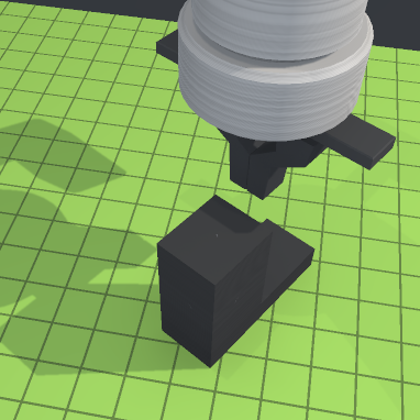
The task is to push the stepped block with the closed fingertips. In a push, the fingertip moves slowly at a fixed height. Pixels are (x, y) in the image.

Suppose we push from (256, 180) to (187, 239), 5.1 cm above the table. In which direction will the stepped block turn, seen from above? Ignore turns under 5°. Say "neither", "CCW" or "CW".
CCW
